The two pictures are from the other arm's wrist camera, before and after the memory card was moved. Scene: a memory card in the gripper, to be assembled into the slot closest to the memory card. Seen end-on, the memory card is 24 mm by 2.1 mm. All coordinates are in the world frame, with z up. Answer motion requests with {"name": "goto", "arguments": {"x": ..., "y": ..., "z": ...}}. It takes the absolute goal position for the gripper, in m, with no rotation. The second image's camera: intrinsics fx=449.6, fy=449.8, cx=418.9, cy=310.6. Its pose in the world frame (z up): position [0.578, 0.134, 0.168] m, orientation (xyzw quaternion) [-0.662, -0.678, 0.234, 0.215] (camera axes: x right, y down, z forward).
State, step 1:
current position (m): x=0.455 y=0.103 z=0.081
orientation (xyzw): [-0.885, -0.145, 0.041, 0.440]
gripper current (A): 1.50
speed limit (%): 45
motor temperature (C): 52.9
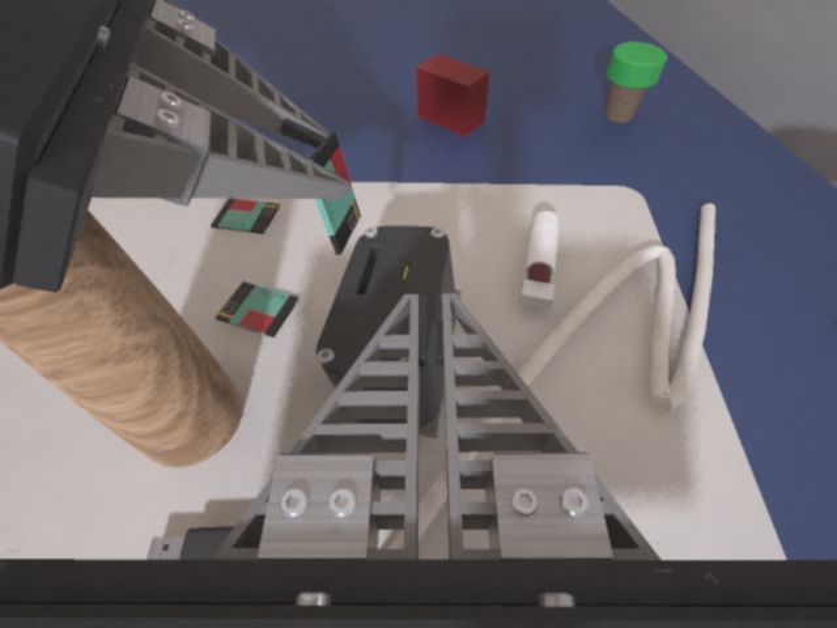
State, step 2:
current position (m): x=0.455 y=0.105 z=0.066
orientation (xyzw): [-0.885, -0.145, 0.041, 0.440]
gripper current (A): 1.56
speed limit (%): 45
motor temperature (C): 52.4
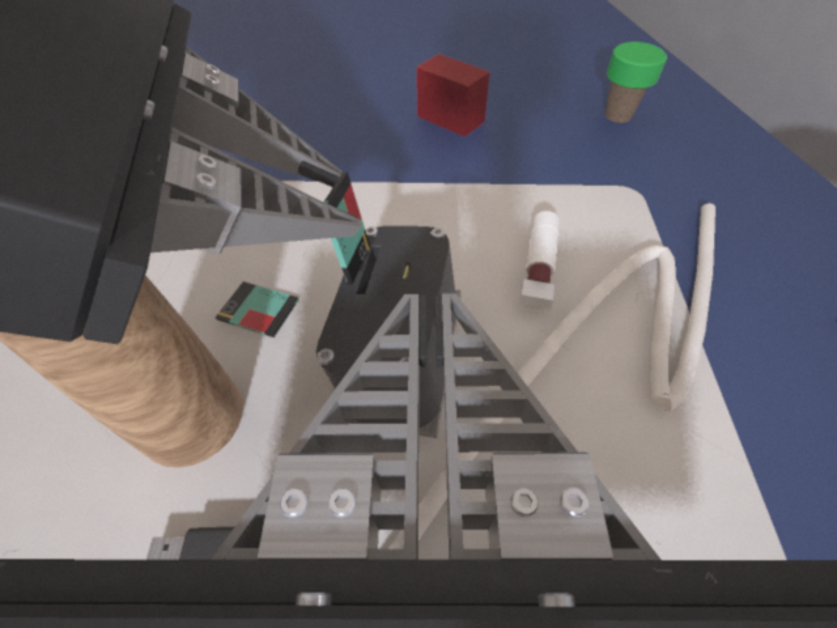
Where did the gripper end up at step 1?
x=0.455 y=0.103 z=0.081
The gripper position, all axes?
x=0.455 y=0.105 z=0.066
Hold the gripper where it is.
{"name": "goto", "arguments": {"x": 0.455, "y": 0.105, "z": 0.066}}
